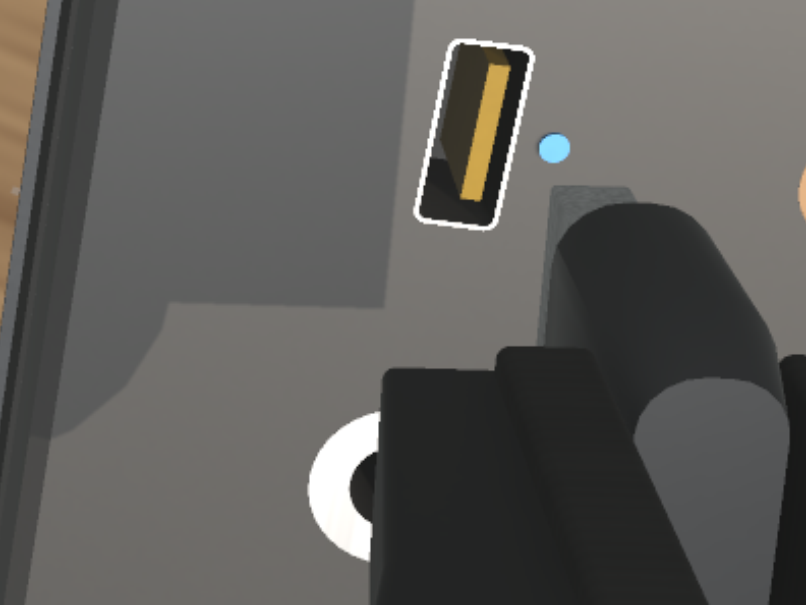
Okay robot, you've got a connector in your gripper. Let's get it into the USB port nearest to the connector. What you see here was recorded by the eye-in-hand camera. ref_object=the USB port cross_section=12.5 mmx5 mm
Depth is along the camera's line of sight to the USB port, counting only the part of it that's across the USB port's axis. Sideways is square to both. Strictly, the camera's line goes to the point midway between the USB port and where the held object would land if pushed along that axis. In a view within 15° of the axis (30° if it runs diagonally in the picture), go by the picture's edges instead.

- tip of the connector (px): (580, 282)
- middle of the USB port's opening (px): (473, 135)
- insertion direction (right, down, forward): [0.09, -0.37, 0.92]
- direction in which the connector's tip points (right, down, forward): [0.09, -0.33, 0.94]

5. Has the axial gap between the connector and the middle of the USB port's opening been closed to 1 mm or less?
no
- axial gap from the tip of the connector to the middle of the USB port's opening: 22.2 mm
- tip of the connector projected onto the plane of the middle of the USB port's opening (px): (521, 145)

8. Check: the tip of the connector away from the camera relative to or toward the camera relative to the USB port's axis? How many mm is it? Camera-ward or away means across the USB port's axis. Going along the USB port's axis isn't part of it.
away, 1.9 mm

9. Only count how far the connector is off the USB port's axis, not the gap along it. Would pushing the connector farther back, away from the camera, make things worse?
Yes

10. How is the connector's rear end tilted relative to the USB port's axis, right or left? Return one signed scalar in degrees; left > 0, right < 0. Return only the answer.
-1

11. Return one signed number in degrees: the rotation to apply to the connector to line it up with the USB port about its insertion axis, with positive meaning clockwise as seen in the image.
7

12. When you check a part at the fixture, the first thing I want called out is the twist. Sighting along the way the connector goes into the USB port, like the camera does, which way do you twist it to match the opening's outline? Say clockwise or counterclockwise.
clockwise

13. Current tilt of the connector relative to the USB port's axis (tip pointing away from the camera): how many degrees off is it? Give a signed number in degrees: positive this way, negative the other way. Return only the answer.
2

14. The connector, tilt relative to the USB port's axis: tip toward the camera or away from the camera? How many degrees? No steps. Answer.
away, 2 degrees
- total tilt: 2 degrees
